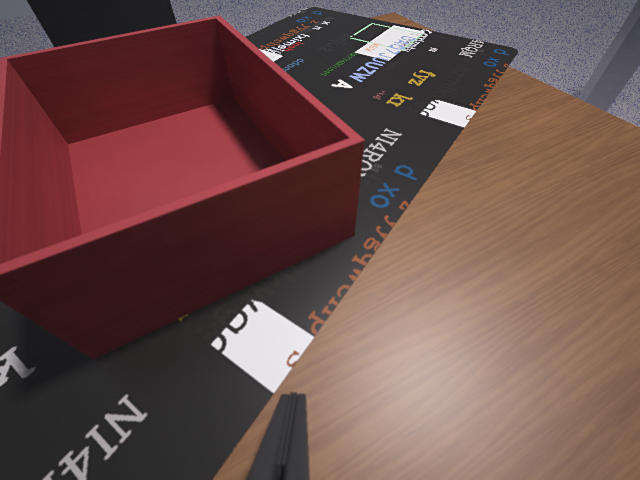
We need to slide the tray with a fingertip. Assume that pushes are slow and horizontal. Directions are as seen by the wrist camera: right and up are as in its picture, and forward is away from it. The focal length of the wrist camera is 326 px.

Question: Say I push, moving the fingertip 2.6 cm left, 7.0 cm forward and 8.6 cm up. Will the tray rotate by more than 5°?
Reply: Yes
